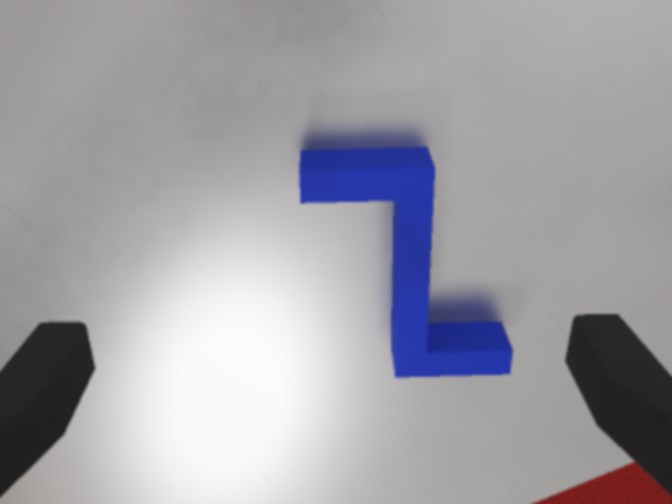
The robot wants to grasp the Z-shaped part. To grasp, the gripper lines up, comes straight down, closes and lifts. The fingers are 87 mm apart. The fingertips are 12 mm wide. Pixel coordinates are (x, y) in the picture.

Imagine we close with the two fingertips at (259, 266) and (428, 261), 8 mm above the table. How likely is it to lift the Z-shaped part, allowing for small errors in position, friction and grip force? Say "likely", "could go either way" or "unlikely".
could go either way
